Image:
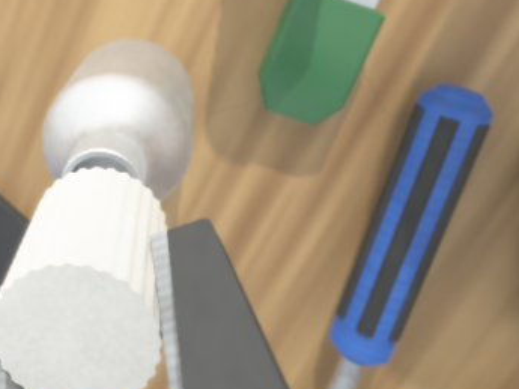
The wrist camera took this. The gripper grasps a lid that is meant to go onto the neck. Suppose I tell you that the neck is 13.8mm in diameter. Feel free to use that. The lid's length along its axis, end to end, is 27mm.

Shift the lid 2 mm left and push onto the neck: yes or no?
Yes. It's already straight, so go ahead.
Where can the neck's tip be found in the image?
(100, 188)
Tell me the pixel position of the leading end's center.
(100, 227)
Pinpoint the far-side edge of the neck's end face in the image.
(89, 223)
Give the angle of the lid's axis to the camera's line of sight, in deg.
28°
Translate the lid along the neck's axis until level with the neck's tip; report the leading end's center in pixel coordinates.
(111, 191)
